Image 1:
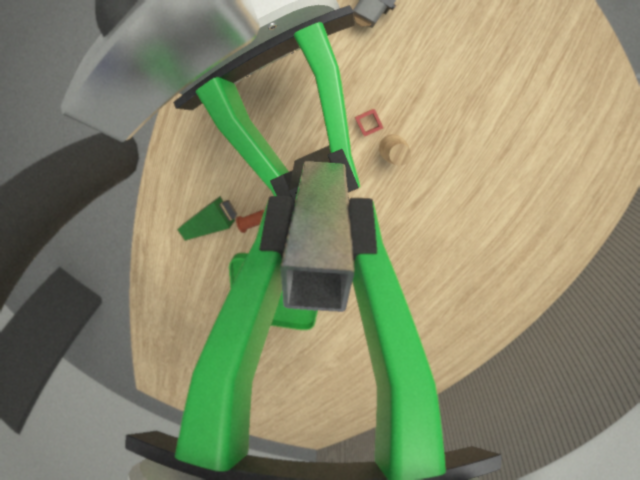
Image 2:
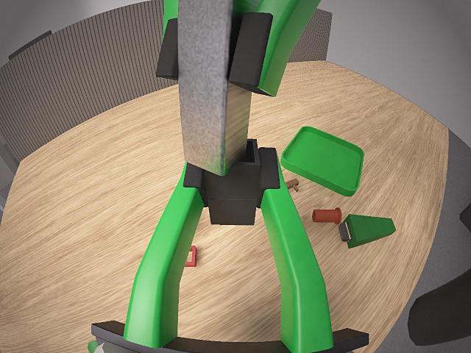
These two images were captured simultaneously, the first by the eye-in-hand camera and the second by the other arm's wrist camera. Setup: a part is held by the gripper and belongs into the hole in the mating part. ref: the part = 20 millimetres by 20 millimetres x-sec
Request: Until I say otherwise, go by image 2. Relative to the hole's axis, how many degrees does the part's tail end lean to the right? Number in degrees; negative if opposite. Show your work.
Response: Tip at x=215, y=156
50 mm back along its center line: x=218, y=33
If it were straight, that would be at x=210, y=33
The difference has a component of 8.7 px to the right
At about 3.01 px/mm, that's 8.7 / 3.01 = 2.9 mm
Its tail end leans asin(2.9 / 50) = 3° that way, so its tip points to the left
Final answer: 3
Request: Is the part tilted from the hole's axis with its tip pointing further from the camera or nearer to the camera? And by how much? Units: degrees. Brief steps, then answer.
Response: If it were straight, the part would be seen about 58° from end-on
It's seen about 57° from end-on
Its tail end leans 58 - 57 = 1° nearer to the camera, so its tip points further from the camera
Final answer: 1 degree further
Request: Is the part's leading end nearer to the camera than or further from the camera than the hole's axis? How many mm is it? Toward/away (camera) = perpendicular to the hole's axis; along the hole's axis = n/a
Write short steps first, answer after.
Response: Image 2: tip at x=215, y=156, hole at x=232, y=150
Image 1: tip at x=323, y=180, hole at x=320, y=200
Let g be the gap along the axis, d the offset away from image 2's camera, and s the offset to the right in image 2
s ≈ -7.8 mm
In image 2 it looks -2.7 mm out along the axis: 0.86 g + 0.51 d + 0.02 s = -2.7
In image 1 it looks 1.6 mm across the axis (right is positive): 0.47 d - 0.88 s = 1.6
Solving: g = 3.7 mm, d = -11.2 mm
Final answer: 11.2 mm nearer
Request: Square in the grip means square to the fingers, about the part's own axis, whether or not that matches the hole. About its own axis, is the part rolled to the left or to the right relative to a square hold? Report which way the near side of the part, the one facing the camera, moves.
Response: Left
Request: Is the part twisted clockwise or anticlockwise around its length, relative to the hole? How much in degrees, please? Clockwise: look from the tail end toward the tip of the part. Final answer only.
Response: 28 degrees clockwise
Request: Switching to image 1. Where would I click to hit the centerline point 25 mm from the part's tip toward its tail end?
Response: x=321, y=208
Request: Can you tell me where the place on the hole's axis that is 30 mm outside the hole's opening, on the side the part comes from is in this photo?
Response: x=322, y=234
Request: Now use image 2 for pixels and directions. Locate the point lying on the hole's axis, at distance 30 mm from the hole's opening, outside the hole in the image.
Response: x=232, y=90
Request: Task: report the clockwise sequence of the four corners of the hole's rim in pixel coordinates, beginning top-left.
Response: x=214, y=140, x=252, y=140, x=254, y=162, x=208, y=161
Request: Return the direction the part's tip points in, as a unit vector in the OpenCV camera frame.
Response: [-0.06, 0.78, 0.63]
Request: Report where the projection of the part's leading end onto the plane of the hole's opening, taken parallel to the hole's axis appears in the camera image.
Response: x=216, y=163
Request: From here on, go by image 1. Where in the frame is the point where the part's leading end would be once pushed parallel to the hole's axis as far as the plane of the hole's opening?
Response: x=323, y=177
